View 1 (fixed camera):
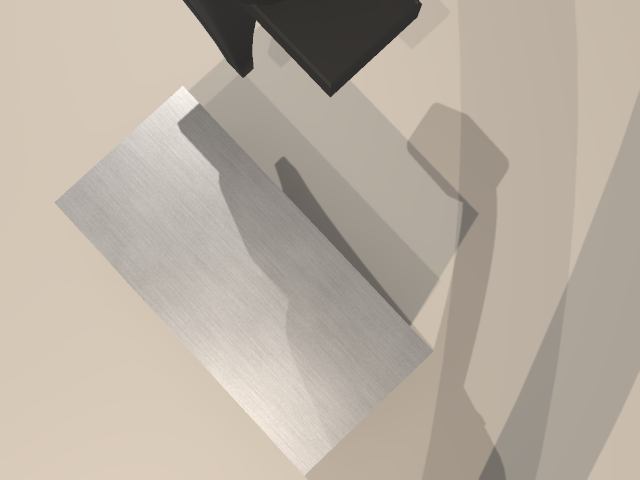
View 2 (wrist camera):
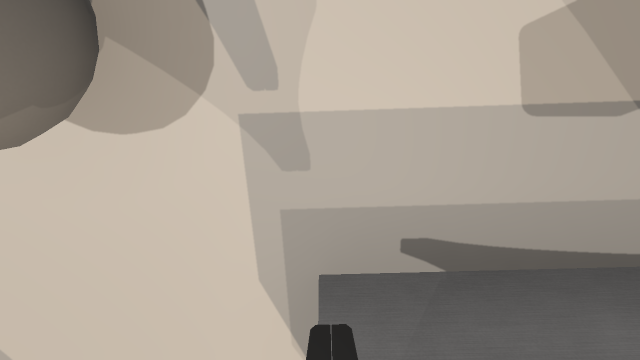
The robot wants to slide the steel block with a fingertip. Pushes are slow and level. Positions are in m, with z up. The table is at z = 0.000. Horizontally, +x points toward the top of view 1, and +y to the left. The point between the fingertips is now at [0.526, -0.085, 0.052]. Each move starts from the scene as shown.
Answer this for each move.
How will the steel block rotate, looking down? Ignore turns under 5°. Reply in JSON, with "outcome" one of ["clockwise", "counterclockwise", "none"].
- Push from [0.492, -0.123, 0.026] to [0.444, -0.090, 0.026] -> {"outcome": "none"}
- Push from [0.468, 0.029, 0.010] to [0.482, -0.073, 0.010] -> {"outcome": "clockwise"}
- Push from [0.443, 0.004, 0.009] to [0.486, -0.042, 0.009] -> {"outcome": "clockwise"}
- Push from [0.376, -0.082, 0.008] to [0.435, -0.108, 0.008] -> {"outcome": "counterclockwise"}
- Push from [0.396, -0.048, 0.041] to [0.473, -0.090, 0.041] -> {"outcome": "clockwise"}
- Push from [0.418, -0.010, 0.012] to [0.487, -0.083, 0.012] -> {"outcome": "clockwise"}
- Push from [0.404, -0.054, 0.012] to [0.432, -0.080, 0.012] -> {"outcome": "none"}
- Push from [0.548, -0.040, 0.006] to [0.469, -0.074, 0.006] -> {"outcome": "none"}
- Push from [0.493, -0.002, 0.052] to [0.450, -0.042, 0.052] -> {"outcome": "counterclockwise"}
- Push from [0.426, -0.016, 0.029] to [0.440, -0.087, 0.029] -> {"outcome": "none"}
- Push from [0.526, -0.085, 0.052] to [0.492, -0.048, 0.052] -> {"outcome": "counterclockwise"}
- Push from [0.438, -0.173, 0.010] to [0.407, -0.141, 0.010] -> {"outcome": "clockwise"}
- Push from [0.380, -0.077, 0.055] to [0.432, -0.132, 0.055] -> {"outcome": "counterclockwise"}
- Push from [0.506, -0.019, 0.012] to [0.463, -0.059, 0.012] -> {"outcome": "none"}
